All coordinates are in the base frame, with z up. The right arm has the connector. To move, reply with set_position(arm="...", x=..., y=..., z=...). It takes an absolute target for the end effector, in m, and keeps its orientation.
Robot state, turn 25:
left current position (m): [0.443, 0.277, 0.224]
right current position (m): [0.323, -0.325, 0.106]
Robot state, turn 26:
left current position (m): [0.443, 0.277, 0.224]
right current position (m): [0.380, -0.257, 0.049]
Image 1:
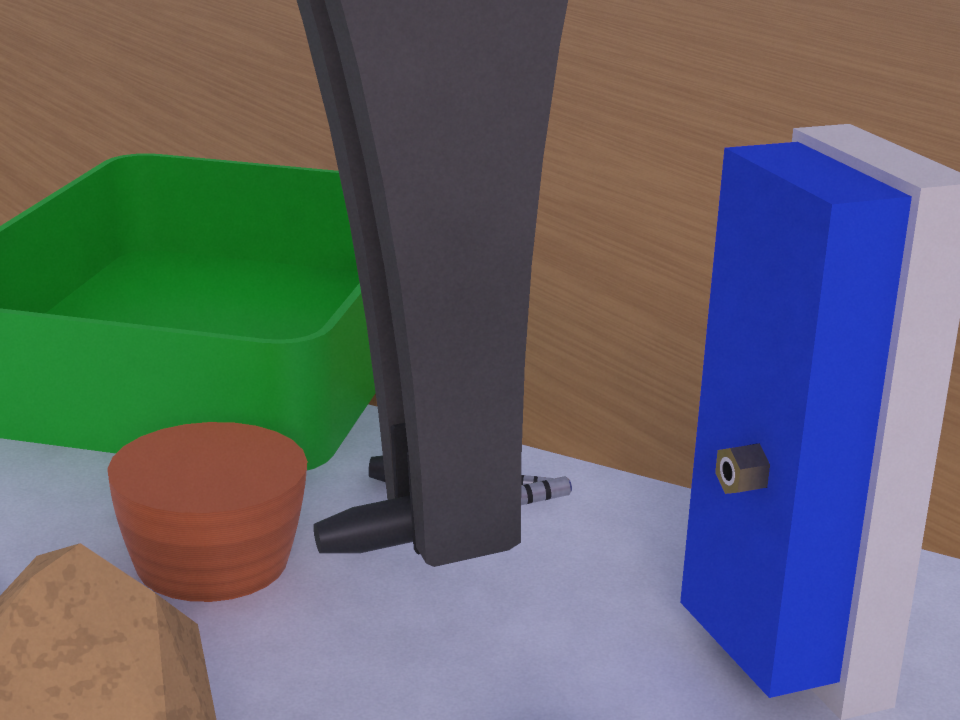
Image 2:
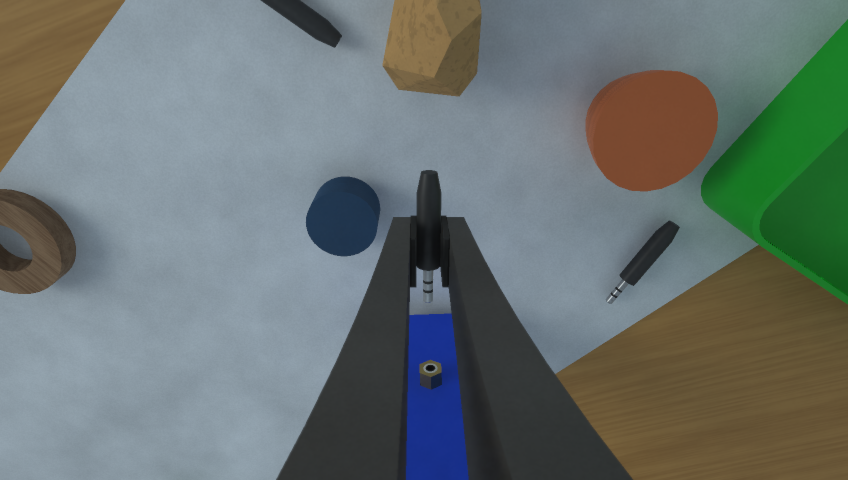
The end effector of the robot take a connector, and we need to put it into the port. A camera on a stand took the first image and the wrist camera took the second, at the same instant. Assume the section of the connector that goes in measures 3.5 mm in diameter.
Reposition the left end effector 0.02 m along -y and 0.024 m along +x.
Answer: set_position(arm="left", x=0.467, y=0.257, z=0.224)
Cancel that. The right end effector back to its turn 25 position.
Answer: set_position(arm="right", x=0.323, y=-0.325, z=0.106)
